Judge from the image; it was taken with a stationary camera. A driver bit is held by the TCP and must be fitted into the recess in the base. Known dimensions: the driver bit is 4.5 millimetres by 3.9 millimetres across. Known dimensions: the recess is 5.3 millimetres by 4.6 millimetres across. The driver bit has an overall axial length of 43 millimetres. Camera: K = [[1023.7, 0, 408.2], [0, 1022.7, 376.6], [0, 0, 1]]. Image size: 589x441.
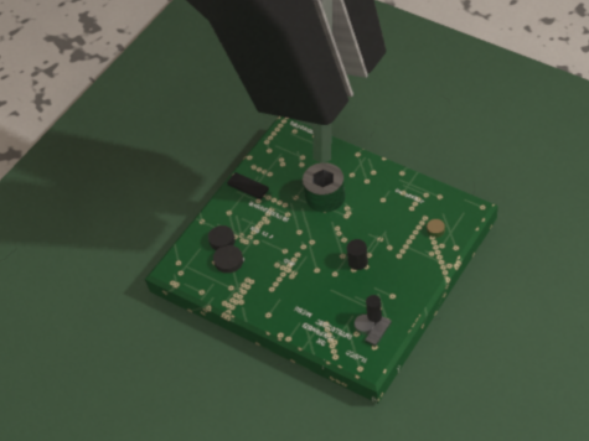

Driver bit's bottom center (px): (322, 156)
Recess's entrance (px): (323, 178)
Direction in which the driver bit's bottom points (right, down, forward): [-0.07, 0.52, 0.85]
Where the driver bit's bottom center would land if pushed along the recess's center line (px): (325, 182)
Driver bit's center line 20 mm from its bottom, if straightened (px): (313, 88)
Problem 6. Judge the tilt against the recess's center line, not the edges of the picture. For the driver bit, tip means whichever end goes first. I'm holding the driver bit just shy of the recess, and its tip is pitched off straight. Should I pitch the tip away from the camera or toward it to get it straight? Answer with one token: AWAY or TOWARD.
AWAY
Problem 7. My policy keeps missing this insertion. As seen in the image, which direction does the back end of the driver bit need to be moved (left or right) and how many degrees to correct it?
Left, 5 degrees
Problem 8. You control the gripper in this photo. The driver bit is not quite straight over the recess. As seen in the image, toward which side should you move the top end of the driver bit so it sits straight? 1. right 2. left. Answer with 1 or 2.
2
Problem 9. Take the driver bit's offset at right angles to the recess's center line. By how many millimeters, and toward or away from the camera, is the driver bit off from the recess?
1.2 mm toward the camera.
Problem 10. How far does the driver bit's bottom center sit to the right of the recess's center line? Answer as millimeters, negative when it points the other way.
0.4
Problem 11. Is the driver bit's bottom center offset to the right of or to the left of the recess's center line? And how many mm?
0.4 mm right
